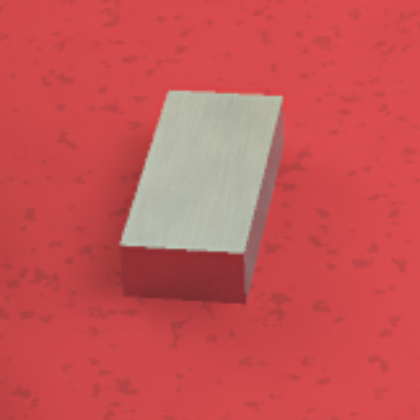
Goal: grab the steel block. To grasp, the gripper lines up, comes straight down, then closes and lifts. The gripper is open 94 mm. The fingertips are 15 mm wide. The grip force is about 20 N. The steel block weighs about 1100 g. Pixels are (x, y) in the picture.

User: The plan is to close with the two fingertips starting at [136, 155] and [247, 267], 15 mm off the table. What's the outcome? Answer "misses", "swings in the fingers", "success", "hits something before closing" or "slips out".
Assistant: hits something before closing
